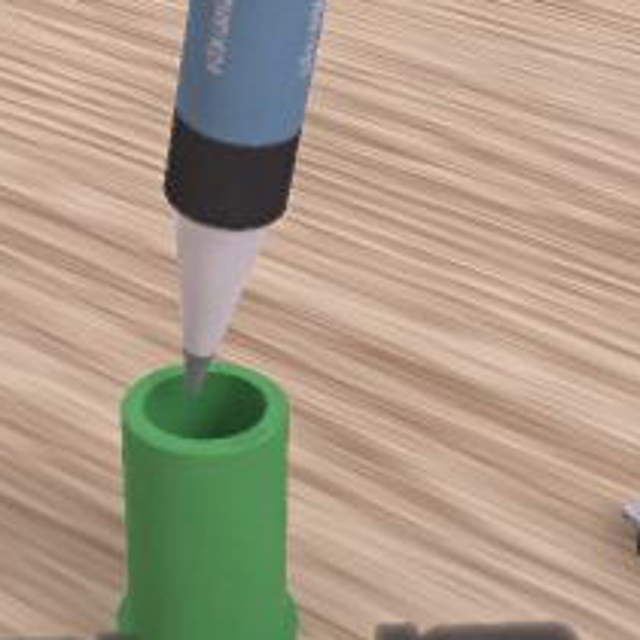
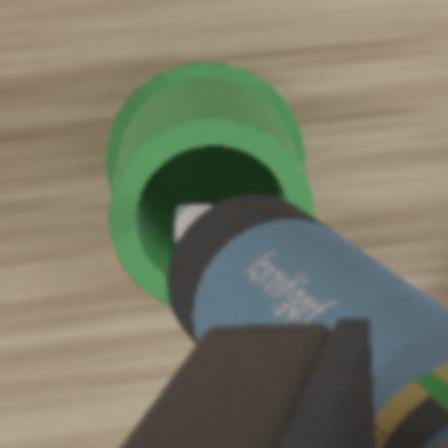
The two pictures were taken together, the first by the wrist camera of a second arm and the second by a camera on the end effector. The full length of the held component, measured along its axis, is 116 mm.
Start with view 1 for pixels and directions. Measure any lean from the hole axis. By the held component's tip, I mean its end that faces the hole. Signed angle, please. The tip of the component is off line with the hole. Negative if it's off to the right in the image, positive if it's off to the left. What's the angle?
8°
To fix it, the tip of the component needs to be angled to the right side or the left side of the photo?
It needs to be angled to the right side.
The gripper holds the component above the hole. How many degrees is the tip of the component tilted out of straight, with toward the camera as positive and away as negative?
-7°
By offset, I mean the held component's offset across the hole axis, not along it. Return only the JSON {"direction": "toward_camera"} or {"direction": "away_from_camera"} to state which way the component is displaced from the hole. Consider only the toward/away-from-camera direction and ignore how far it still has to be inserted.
{"direction": "away_from_camera"}
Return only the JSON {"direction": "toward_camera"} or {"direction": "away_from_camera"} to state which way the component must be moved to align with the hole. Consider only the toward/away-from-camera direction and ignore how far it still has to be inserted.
{"direction": "toward_camera"}
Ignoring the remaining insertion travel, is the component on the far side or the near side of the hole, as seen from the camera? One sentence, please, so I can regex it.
It is on the far side.
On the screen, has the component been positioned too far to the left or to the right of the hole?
It has been positioned too far to the left.
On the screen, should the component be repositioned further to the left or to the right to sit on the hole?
It should be repositioned further to the right.
